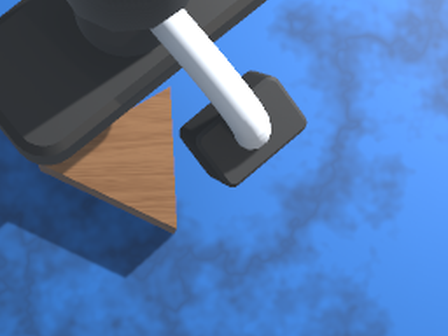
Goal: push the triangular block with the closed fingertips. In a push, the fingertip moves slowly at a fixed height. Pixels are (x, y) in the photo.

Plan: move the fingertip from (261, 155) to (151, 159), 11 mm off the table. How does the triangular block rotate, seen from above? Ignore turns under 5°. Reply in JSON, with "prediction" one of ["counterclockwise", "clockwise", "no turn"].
{"prediction": "no turn"}
